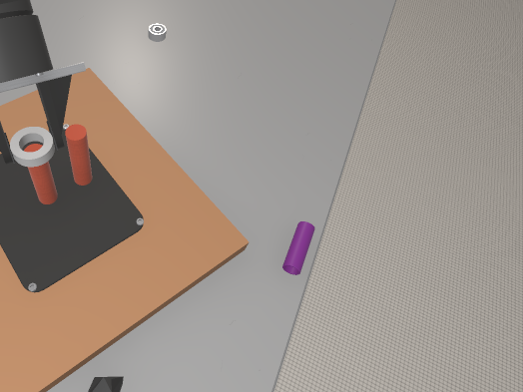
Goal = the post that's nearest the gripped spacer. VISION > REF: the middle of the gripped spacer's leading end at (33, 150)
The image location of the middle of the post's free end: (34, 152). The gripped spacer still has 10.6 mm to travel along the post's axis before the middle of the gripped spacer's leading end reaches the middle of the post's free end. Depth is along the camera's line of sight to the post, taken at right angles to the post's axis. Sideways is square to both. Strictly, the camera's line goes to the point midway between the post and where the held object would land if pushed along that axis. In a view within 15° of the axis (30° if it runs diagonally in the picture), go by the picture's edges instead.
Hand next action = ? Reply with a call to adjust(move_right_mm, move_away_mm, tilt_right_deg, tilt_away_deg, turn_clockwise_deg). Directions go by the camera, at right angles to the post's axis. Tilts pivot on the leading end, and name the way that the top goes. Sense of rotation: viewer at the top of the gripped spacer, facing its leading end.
adjust(0.0, 7.0, 0, 0, 0)

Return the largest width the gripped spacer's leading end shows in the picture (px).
42 px

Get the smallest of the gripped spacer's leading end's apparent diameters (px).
32 px

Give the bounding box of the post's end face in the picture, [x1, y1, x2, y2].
[23, 143, 45, 161]

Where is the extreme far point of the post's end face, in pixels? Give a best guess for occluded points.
(32, 144)

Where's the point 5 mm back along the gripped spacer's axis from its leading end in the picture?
(32, 145)

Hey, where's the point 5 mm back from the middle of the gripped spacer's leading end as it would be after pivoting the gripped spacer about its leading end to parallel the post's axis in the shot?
(32, 145)
